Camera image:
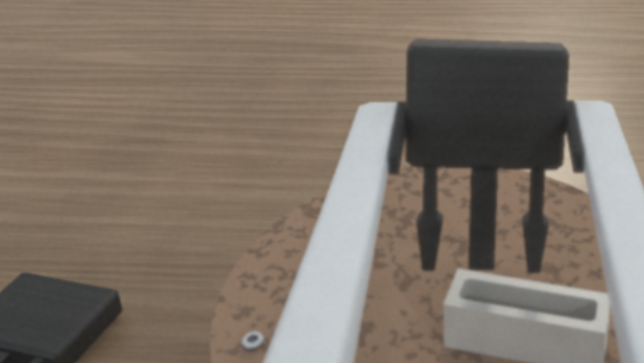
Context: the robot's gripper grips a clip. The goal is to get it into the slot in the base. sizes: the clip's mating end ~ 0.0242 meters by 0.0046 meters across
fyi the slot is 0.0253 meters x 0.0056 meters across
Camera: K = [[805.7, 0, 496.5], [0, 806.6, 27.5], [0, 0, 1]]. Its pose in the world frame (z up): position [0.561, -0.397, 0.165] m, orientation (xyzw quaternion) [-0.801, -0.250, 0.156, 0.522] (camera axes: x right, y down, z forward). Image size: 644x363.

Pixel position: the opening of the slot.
(528, 299)
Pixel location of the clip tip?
(481, 265)
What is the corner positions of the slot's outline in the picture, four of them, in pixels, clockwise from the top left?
(465, 277), (598, 300), (595, 322), (457, 298)
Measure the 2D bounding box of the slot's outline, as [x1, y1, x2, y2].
[457, 277, 598, 322]
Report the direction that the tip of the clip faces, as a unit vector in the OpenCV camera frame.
[-0.03, 0.98, 0.22]
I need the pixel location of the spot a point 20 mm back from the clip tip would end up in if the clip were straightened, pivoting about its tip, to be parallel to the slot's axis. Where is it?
(481, 175)
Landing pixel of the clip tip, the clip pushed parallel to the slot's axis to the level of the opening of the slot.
(481, 282)
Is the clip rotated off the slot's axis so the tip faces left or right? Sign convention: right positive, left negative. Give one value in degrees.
-1
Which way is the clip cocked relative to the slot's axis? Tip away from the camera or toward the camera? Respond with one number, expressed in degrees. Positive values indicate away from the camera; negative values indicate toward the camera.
-12
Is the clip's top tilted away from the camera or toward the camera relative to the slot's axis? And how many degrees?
12° away
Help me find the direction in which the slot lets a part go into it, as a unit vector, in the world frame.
[0.00, 0.00, -1.00]
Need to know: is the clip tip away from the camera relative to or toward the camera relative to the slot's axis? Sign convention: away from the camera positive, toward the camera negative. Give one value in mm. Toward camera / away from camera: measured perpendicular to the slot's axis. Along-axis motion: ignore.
4.0
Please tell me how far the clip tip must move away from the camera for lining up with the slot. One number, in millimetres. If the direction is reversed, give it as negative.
-4.0
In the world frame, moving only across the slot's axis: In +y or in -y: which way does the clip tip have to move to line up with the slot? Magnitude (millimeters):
1.4 mm +y
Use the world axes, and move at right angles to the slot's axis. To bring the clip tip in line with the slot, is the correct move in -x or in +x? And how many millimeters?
9.5 mm +x
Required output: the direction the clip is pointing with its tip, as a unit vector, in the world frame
[0.09, -0.18, -0.98]
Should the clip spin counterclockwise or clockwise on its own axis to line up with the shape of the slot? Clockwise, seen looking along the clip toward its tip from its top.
Clockwise
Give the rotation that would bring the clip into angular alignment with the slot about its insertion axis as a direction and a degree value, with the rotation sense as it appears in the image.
clockwise 14 deg
